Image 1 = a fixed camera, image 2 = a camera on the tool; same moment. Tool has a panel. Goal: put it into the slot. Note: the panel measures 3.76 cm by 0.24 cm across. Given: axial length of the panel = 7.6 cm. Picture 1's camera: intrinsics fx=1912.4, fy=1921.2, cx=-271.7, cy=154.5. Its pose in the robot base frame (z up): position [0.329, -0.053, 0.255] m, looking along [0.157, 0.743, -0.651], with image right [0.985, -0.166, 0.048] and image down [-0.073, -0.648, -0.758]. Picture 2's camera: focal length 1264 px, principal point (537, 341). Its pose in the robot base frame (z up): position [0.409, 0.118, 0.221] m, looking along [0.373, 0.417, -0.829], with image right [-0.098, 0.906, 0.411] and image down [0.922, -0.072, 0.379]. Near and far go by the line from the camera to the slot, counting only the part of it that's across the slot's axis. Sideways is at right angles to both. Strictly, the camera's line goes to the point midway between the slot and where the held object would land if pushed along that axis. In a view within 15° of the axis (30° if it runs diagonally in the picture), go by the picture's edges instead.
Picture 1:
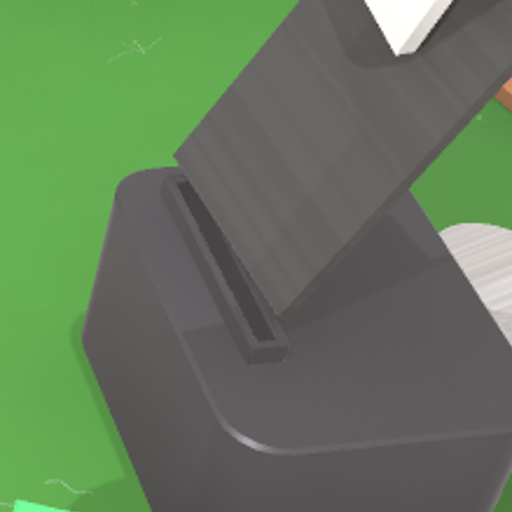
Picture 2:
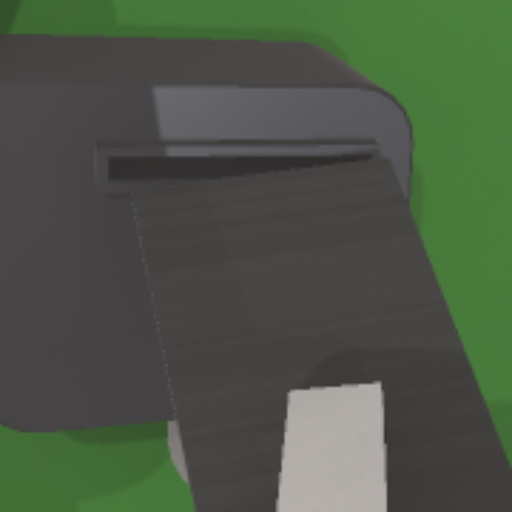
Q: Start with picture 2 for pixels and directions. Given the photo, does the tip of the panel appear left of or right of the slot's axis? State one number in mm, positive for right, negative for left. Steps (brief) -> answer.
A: Tip at (264, 178), slot at (246, 168)
Gap along the axis ≈ 3.0 mm
Pushed straight in, it lands at (259, 172)
Its miss has a component of 12.6 px right
Scale that way ≈ 6.77 px/mm
Offset = 12.6 / 6.77 = 1.9 mm
Final answer: 1.9

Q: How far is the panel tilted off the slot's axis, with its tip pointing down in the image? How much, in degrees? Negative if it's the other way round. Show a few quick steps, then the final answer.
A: Tip at (264, 178)
30 mm back along its center line: (308, 328)
If it were straight, that would be at (318, 242)
The difference has a component of 91.4 px down in the image
At about 7.16 px/mm, that's 91.4 / 7.16 = 12.8 mm
Its rear end leans asin(12.8 / 30) = 25° that way, so its tip points up in the image
Final answer: -25

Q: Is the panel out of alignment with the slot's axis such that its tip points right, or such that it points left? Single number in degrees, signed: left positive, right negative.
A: -3

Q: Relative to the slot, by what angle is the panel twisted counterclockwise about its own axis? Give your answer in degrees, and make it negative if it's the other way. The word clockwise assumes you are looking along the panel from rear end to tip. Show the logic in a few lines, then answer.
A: Across its tip, its midline runs from (131, 195) to (388, 162)
Matched to the slot, that would run from (130, 180) to (386, 176)
So it's rolled about 8° counterclockwise
Final answer: 8
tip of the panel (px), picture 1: (227, 234)
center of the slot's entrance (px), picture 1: (223, 256)
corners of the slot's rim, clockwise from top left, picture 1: (175, 180), (193, 179), (276, 338), (257, 340)
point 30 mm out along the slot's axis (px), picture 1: (265, 116)
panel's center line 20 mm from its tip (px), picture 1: (302, 148)
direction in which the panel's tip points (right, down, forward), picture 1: [-0.47, 0.71, 0.52]
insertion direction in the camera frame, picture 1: [-0.05, 0.76, 0.65]
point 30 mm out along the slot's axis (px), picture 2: (297, 230)
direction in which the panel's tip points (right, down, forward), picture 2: [-0.32, -0.74, 0.59]
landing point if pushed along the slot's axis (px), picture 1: (223, 247)
